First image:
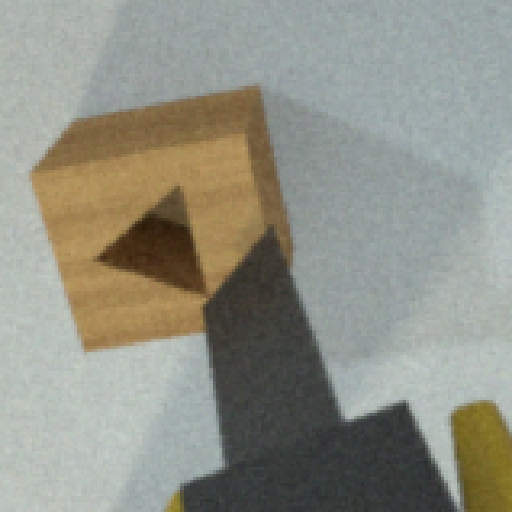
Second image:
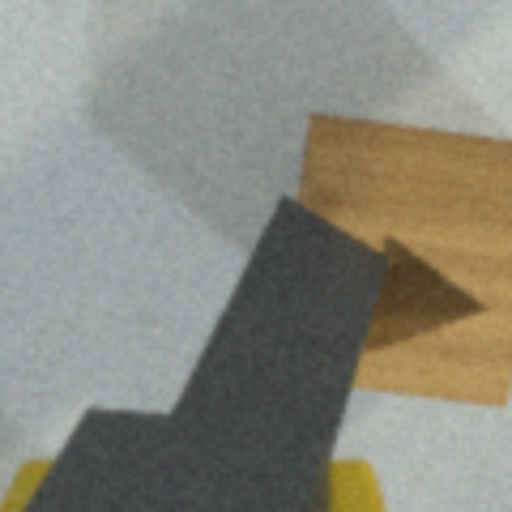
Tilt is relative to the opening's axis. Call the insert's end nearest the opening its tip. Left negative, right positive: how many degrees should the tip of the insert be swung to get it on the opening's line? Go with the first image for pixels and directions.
8°
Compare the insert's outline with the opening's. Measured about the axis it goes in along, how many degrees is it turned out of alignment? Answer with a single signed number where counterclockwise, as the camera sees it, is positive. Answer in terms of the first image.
+8 degrees
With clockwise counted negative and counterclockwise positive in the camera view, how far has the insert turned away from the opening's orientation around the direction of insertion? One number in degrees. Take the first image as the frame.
+8°
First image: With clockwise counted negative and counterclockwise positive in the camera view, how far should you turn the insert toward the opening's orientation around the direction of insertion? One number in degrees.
-8°
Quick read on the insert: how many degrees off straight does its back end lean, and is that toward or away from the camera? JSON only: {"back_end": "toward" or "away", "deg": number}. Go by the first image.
{"back_end": "toward", "deg": 4}
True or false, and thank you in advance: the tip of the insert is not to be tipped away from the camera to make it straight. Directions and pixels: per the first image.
True
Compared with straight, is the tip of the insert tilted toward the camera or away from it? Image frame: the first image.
The tip is tilted 4° away from the camera.
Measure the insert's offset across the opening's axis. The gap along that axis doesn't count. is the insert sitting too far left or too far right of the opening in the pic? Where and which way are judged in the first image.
too far right
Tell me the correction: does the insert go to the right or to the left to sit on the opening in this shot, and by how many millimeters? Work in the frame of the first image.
To the left, 11.9 millimeters
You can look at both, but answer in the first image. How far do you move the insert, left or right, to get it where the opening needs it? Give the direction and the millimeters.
11.9 mm left
